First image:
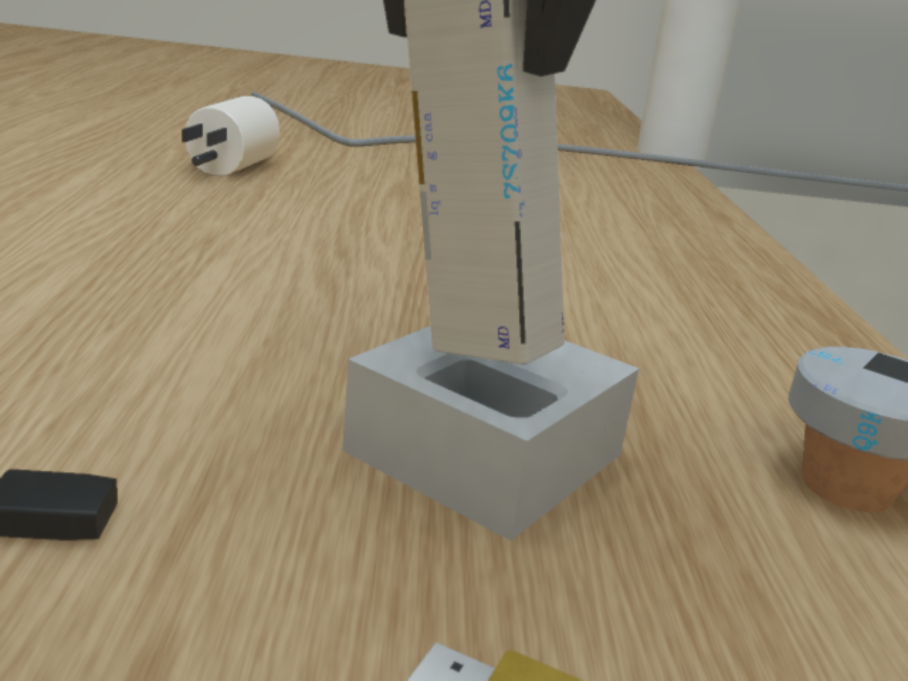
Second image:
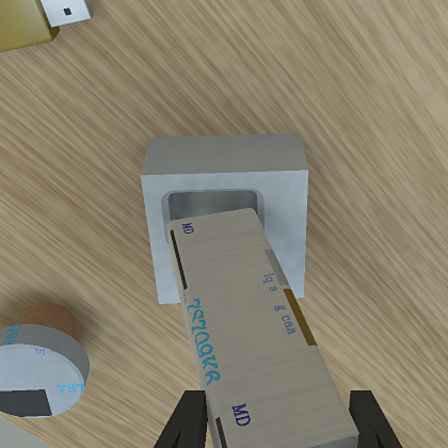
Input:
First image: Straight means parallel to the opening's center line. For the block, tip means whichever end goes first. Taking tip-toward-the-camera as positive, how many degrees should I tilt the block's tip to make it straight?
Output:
-6.9 degrees
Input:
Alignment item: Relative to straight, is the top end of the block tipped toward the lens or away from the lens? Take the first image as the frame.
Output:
The top end is tipped 6.9° away from the lens.
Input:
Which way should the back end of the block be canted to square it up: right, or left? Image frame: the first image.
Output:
It should be canted right.
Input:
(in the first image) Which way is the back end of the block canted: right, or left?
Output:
It's canted left.
